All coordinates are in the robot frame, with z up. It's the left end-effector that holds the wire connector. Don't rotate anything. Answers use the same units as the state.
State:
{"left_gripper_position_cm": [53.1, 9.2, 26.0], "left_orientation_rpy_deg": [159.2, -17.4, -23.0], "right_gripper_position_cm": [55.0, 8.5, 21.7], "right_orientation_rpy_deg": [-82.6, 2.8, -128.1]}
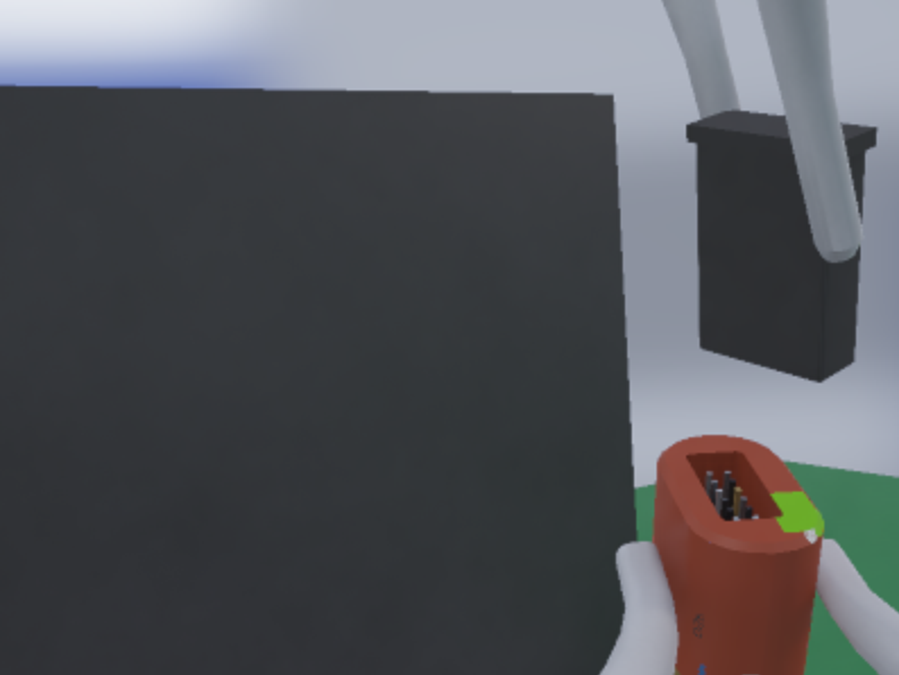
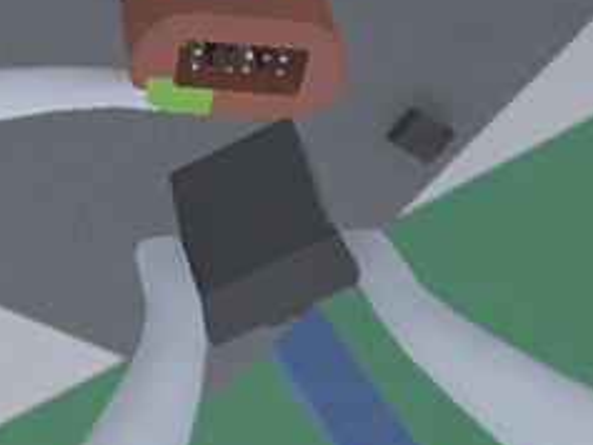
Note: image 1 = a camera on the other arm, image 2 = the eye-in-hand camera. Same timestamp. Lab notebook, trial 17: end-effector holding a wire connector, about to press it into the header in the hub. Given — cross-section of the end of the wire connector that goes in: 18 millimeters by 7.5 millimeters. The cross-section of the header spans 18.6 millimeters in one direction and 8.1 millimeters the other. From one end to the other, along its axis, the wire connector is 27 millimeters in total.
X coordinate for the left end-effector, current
53.1
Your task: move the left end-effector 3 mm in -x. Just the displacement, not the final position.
[-0.3, 0.0, 0.0]
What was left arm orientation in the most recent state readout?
[159.2, -17.4, -23.0]
